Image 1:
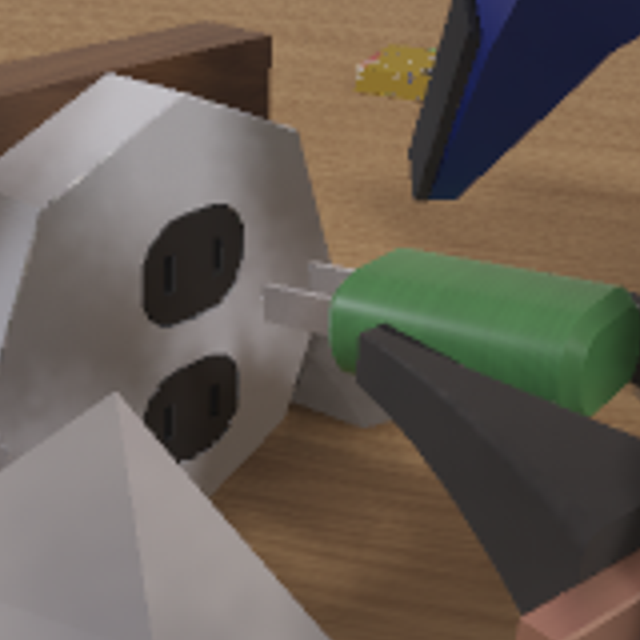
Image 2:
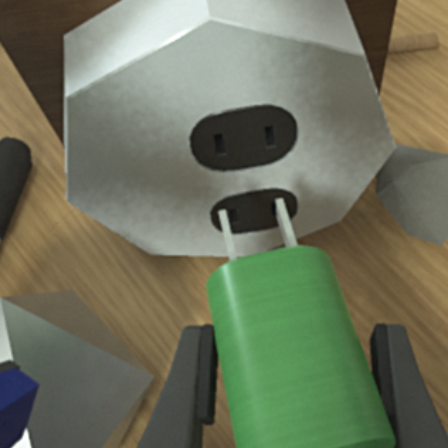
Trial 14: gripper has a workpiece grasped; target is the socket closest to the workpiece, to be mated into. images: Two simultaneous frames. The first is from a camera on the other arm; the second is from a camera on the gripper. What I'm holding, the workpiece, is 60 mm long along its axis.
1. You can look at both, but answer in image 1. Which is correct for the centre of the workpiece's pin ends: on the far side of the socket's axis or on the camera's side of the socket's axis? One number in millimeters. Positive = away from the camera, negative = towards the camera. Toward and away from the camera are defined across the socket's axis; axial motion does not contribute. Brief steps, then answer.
Image 1: leading end at (288, 290), socket at (194, 265)
Image 2: leading end at (251, 213), socket at (245, 141)
Let g be the gap along the axis, d the offset away from image 1's camera, and s the offset downward in image 1
s ≈ -1.9 mm
In image 1 it looks 16.2 mm out along the axis: 0.77 g + 0.64 d = 16.2
In image 2 it looks -1.9 mm across the axis (right is positive): 0.83 d - 0.55 s = -1.9
Solving: g = 24.0 mm, d = -3.5 mm
So: -3.5

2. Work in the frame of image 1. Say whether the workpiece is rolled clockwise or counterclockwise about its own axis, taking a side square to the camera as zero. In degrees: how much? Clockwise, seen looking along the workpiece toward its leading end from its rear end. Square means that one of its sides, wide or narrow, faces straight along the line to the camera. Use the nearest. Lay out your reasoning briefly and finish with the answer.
Across its leading end, its midline runs from (287, 272) to (288, 307)
Square to the camera, that would run from (292, 272) to (284, 308)
So it's rolled about 25° counterclockwise
So: 25 degrees counterclockwise
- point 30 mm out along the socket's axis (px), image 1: (322, 315)
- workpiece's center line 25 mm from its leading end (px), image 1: (412, 317)
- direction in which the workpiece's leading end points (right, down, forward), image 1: [-0.73, -0.13, 0.67]
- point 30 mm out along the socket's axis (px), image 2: (267, 242)
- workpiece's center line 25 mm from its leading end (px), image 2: (277, 305)
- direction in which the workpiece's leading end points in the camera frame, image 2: [-0.25, -0.83, 0.50]
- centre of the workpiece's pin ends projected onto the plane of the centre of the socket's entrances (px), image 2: (235, 132)
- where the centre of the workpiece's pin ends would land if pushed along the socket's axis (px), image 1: (186, 251)
